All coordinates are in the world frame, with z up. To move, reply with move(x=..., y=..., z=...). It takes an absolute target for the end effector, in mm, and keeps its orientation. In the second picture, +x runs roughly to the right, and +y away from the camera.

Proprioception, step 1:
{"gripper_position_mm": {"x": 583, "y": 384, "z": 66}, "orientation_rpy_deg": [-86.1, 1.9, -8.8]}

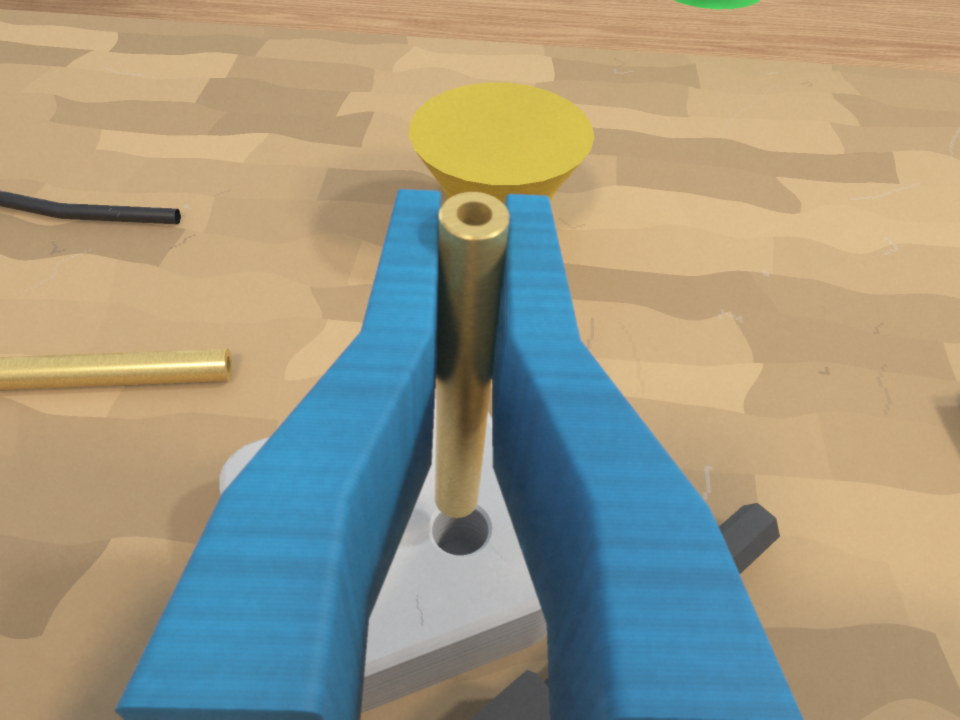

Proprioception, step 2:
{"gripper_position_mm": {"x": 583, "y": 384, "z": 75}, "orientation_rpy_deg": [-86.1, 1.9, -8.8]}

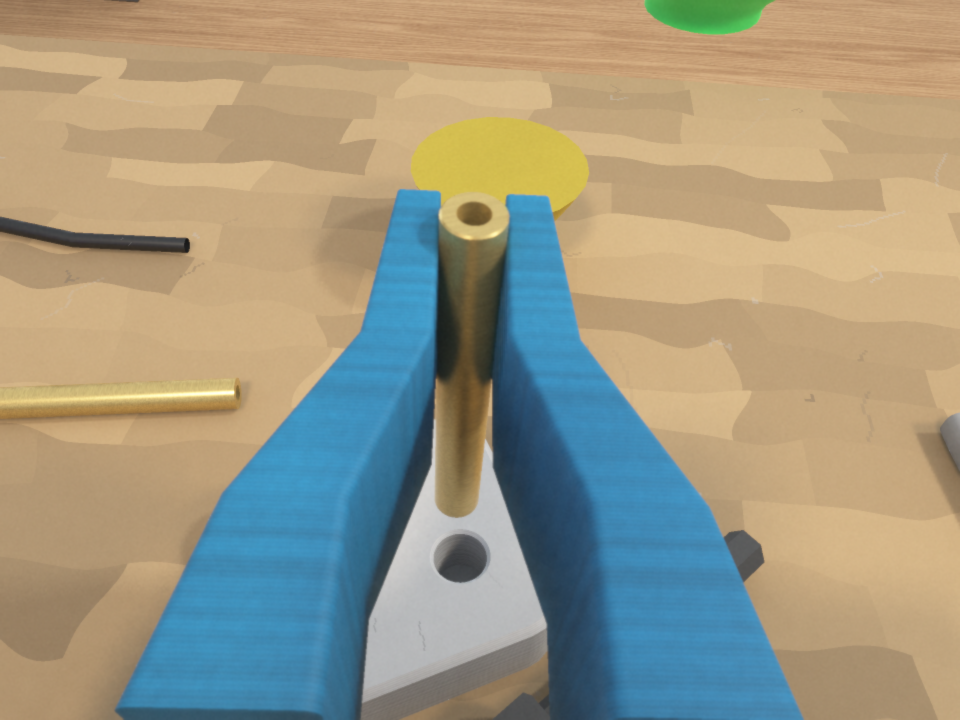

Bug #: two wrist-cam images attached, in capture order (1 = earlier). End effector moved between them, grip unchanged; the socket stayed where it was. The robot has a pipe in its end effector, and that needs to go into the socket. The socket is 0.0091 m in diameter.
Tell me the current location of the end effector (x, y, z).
{"x": 583, "y": 384, "z": 75}

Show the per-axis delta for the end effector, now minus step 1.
{"x": 0, "y": 0, "z": 9}

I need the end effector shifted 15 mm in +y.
move(x=583, y=399, z=75)
